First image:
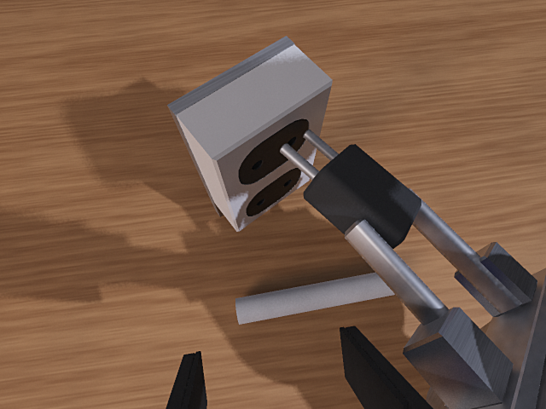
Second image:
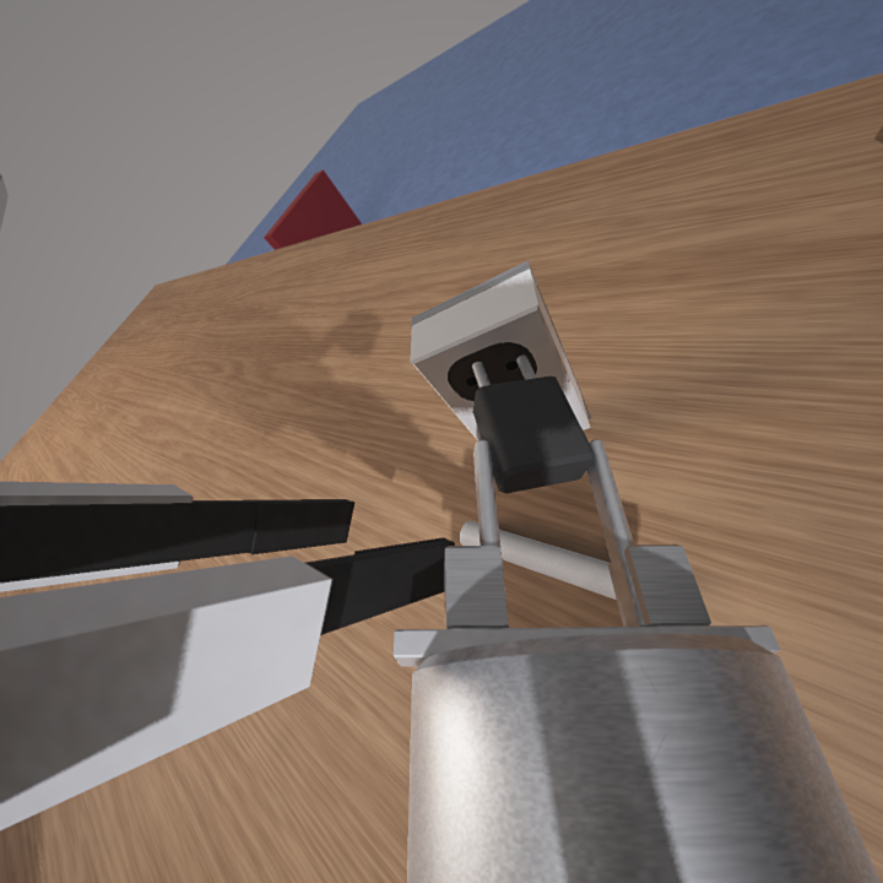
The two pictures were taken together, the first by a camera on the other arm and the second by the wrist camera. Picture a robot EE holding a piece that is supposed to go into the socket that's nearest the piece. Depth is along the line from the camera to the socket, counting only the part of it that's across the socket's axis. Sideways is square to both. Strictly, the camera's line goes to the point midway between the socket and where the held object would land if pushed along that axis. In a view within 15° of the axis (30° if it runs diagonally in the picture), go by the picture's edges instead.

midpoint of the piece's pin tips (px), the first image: (294, 139)
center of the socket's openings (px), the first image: (274, 153)
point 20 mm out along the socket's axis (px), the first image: (304, 186)
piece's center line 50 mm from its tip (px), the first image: (390, 222)
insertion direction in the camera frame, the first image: [-0.62, -0.73, 0.29]
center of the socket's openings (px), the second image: (491, 374)
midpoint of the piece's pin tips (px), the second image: (499, 361)
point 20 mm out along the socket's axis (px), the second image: (495, 409)
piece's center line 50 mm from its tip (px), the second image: (541, 464)
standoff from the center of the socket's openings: 4 mm
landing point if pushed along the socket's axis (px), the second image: (498, 354)
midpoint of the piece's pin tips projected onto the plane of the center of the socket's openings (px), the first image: (288, 132)

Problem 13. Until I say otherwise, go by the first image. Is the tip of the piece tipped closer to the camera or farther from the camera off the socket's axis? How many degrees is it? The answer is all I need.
closer, 10°

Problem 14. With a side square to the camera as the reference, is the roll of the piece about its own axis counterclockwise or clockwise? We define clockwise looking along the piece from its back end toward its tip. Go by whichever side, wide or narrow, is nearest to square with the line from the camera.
counterclockwise

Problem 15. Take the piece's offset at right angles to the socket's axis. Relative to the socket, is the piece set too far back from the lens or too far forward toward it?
Too far forward toward the lens, 6 mm.

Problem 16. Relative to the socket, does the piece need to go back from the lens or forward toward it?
Back from the lens, 6 mm.

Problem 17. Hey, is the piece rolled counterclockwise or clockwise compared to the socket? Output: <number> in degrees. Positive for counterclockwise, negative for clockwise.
-30

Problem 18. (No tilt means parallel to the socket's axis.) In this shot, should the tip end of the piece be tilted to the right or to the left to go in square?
It should be tilted to the right.

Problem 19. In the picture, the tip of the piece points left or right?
left

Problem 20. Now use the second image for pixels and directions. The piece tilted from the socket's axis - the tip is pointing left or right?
left

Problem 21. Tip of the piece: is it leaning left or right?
Left.

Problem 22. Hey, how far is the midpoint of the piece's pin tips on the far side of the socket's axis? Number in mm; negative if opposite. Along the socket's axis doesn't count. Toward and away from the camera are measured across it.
-11

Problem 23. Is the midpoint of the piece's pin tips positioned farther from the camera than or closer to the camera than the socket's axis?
closer
